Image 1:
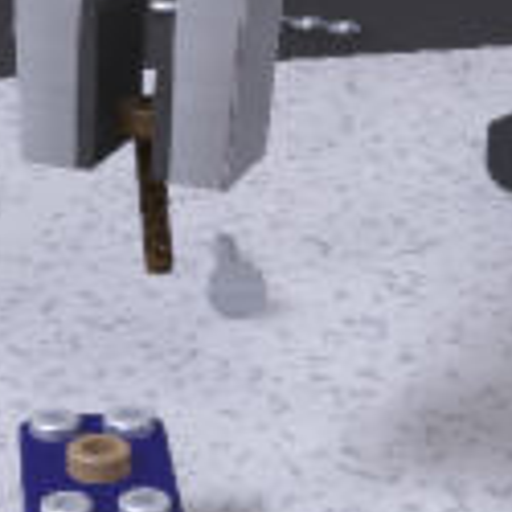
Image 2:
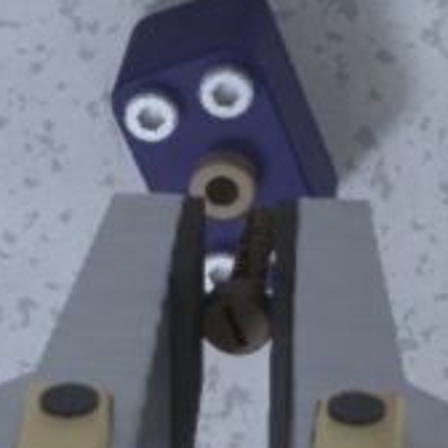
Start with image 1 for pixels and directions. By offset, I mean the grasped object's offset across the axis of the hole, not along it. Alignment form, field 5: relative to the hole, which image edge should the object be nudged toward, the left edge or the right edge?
Left edge
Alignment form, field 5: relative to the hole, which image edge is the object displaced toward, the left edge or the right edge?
Right edge
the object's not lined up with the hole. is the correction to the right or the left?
to the left
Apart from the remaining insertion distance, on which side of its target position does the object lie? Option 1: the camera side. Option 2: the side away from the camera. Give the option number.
2
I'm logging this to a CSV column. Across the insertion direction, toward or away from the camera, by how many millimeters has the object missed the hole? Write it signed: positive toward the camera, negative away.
-7
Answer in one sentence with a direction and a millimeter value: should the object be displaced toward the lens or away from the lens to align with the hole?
It should be displaced 7 mm toward the lens.
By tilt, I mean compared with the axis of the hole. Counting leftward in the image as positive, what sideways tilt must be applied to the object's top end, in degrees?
-4°
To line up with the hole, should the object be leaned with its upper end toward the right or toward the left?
Its upper end should be leaned toward the right.
